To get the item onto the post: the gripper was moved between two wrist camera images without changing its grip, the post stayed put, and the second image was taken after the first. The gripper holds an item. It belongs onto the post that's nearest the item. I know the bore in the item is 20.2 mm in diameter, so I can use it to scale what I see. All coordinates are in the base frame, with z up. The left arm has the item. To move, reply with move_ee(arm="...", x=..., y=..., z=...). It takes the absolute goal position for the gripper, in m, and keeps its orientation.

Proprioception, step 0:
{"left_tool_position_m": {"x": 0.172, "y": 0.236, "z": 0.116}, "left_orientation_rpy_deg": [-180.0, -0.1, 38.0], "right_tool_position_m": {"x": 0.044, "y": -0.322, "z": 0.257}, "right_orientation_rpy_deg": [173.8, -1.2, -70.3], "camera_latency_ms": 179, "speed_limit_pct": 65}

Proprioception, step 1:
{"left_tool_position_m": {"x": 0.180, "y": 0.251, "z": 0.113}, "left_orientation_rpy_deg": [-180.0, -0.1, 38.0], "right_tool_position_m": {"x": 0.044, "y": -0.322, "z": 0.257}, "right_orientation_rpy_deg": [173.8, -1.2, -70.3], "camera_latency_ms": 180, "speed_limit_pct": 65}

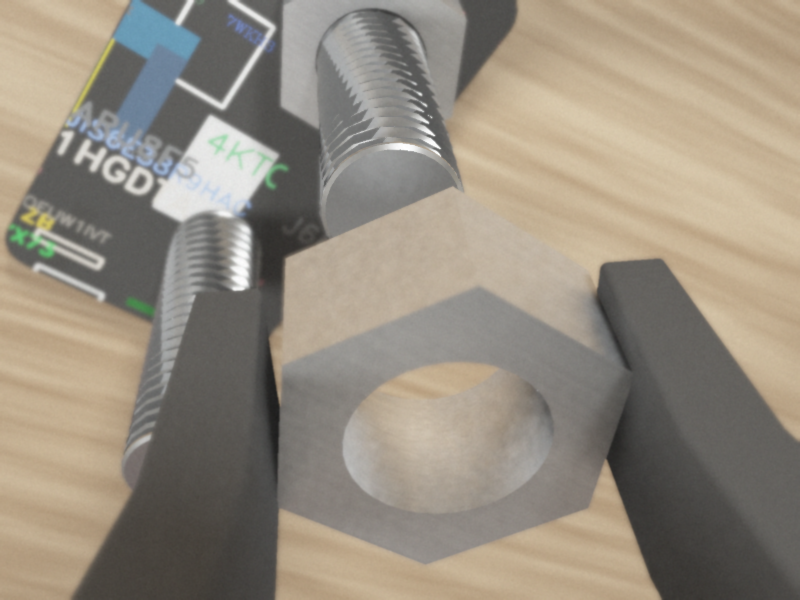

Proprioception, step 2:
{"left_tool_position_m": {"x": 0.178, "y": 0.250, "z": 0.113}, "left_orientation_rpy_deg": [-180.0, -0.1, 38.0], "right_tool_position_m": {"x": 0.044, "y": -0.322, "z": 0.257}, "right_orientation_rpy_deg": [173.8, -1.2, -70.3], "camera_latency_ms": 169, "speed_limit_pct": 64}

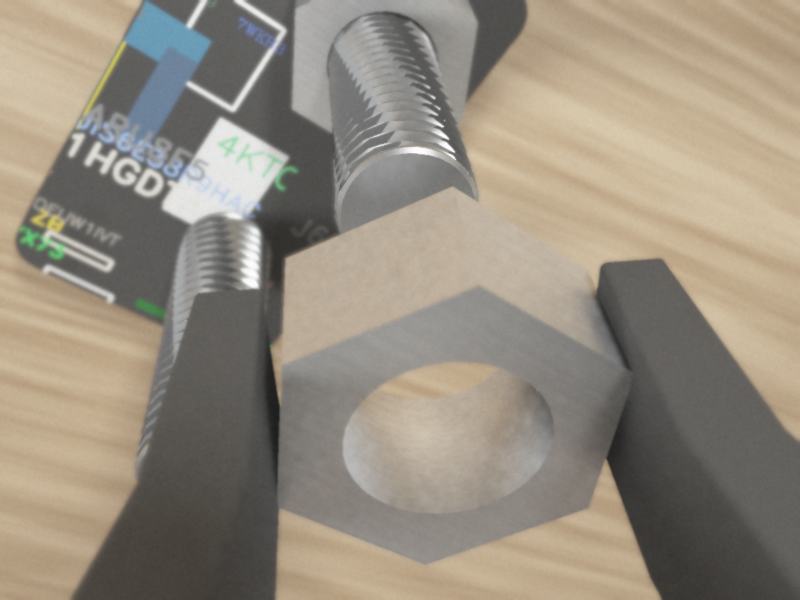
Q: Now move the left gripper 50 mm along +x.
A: move_ee(arm="left", x=0.228, y=0.250, z=0.113)
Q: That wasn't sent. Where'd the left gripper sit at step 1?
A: {"x": 0.180, "y": 0.251, "z": 0.113}
